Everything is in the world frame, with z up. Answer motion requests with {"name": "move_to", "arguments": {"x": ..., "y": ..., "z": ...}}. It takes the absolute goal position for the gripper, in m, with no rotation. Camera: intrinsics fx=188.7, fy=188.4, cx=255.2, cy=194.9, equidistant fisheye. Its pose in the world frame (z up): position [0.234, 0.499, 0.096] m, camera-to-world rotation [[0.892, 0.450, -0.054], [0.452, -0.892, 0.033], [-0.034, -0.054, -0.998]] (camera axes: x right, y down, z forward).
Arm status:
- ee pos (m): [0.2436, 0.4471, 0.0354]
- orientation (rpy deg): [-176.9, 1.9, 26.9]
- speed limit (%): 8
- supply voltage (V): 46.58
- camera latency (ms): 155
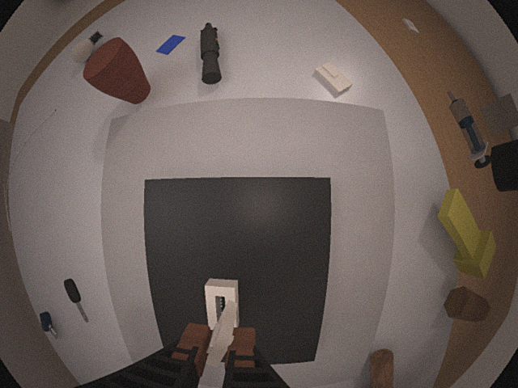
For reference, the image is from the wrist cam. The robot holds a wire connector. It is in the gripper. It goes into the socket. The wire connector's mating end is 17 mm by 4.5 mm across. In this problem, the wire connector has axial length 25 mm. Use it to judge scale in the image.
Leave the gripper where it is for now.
{"name": "move_to", "arguments": {"x": 0.2436, "y": 0.4471, "z": 0.0354}}
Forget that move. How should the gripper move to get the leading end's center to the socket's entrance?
{"name": "move_to", "arguments": {"x": 0.2410, "y": 0.4427, "z": 0.0282}}
